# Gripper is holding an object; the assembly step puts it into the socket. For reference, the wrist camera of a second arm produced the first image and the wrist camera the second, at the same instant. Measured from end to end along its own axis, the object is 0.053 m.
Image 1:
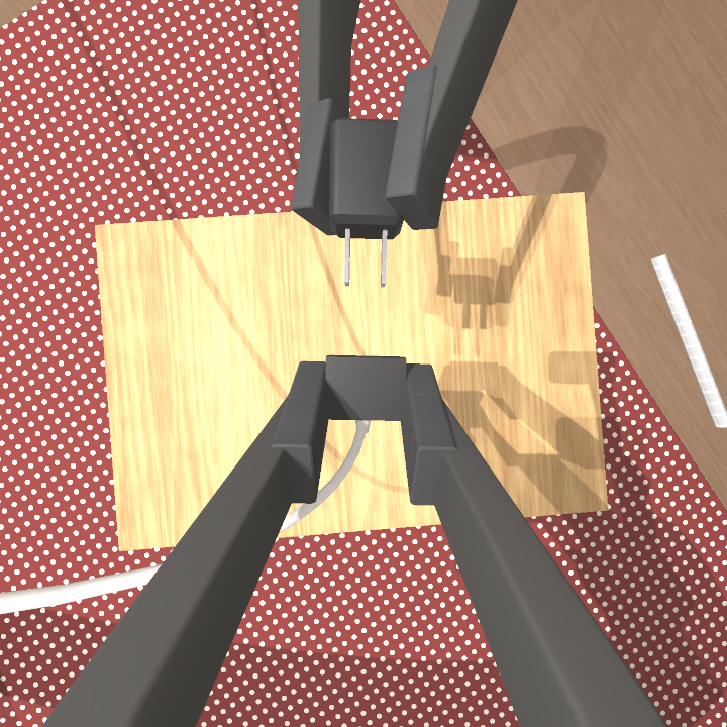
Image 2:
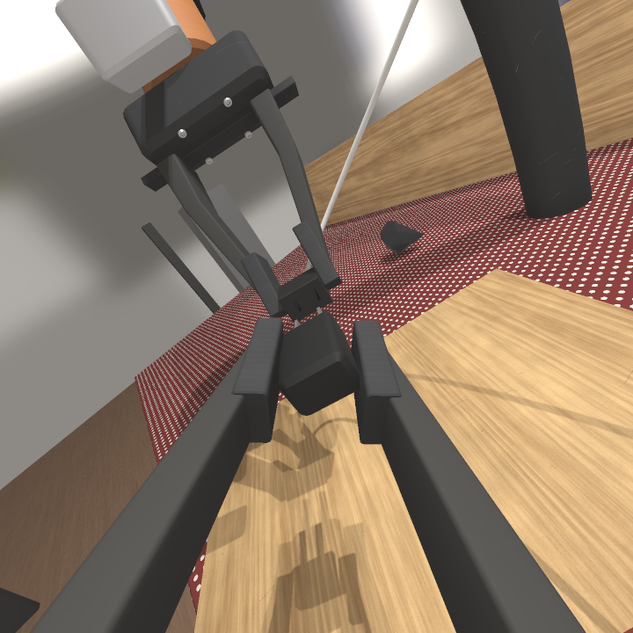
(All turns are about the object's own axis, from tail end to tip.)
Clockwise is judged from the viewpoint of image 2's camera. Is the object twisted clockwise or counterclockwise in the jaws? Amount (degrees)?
counterclockwise, 31°
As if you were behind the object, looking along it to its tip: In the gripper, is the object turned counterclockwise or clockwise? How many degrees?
counterclockwise, 31°
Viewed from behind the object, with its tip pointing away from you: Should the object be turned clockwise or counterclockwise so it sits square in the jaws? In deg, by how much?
clockwise, 31°
